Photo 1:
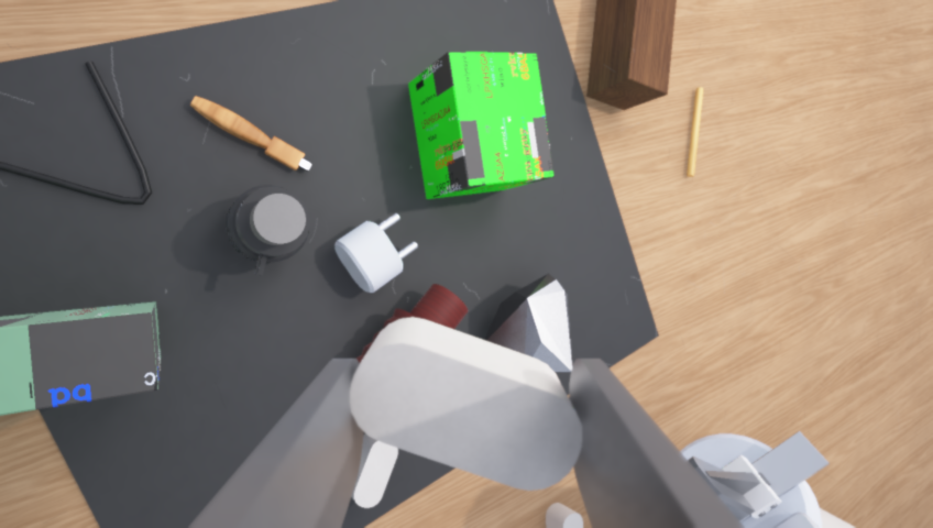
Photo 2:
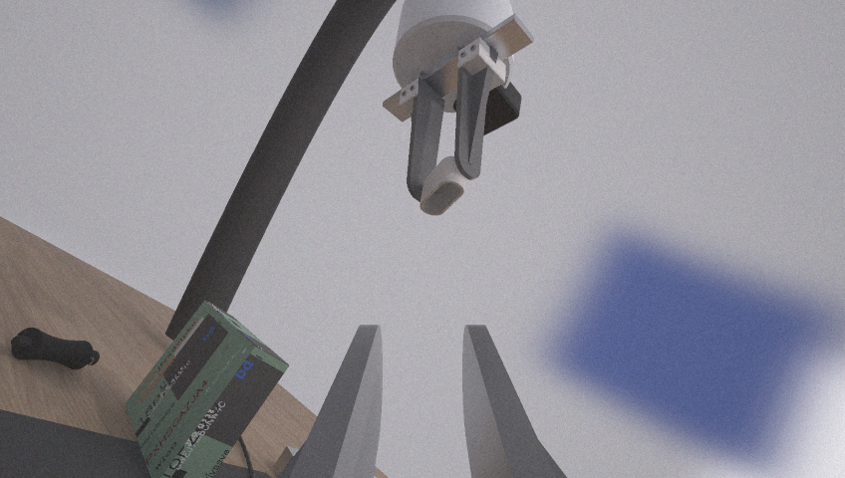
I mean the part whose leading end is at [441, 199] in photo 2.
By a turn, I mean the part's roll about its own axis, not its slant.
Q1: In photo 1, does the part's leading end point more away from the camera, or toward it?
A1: Away
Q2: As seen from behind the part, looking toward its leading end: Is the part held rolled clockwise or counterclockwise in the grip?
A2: Clockwise
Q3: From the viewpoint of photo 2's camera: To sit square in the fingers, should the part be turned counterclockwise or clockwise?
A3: Clockwise
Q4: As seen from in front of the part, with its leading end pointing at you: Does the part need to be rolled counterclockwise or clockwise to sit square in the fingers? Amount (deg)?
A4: Clockwise, 20°
